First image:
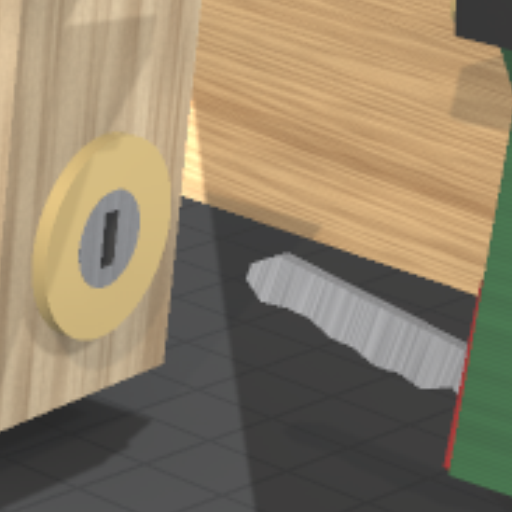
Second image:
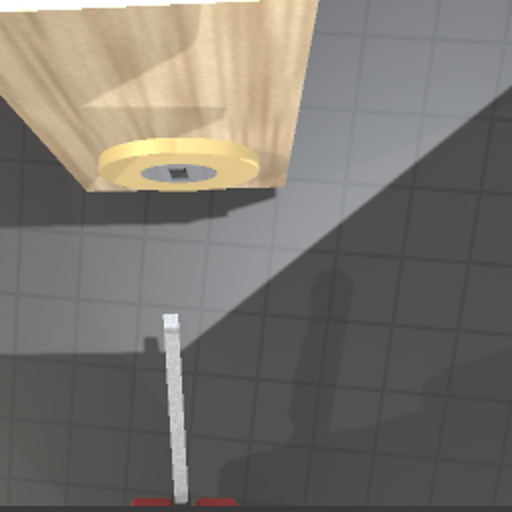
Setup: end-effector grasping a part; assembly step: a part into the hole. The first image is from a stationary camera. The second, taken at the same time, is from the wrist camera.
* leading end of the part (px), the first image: (253, 269)
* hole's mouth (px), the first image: (109, 238)
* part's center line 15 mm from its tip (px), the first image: (354, 321)
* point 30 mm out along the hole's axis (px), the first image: (304, 299)
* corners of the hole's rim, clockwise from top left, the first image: (105, 213), (118, 208), (113, 263), (100, 269)
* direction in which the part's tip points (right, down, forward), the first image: [-0.75, -0.48, 0.46]
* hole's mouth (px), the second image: (178, 173)
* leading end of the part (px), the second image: (170, 313)
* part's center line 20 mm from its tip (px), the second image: (177, 426)
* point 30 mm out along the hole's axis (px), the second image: (178, 355)
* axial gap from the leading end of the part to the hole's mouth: 22.9 mm
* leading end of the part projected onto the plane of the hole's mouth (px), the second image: (170, 170)
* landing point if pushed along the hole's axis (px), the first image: (105, 224)
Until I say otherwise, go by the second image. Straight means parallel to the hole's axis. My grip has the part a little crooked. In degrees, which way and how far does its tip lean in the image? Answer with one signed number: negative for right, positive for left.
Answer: 4°
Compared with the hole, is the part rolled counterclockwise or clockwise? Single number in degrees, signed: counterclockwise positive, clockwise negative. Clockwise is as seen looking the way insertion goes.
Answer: -6
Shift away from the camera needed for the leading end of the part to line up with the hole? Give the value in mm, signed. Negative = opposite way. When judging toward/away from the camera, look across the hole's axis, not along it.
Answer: 2.1
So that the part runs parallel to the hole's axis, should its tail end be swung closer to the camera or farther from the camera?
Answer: closer
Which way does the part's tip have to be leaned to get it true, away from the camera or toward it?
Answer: Away
